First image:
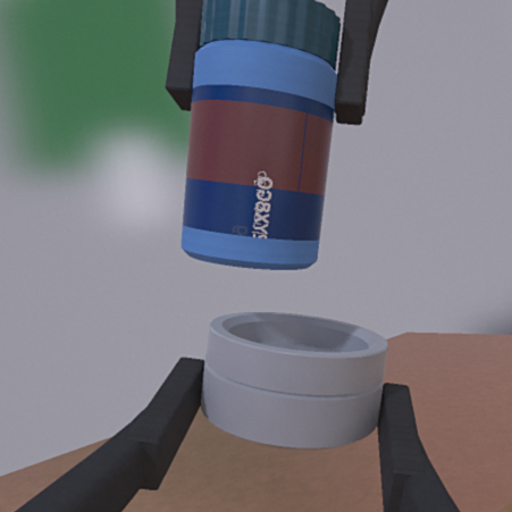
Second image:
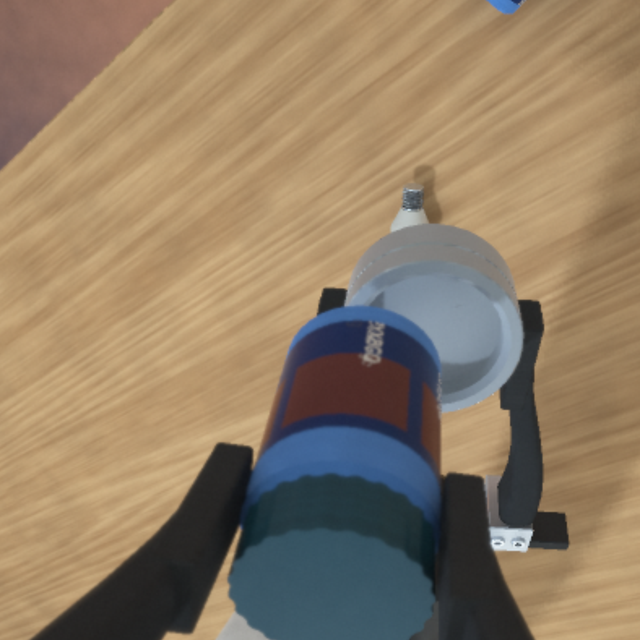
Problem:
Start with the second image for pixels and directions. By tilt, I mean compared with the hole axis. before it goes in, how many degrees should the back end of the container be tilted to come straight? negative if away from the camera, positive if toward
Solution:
+2°
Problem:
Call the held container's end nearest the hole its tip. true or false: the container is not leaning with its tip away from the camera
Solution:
true
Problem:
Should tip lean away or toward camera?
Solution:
away
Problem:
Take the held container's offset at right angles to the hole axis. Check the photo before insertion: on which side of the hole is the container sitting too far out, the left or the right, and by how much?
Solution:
The left, 16.9 mm
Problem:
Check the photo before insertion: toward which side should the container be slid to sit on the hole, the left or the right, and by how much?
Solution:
The right, 16.9 mm
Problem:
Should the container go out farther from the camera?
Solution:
Yes
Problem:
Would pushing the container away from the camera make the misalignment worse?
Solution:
No
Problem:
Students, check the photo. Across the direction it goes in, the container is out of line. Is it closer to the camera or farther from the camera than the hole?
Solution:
Closer
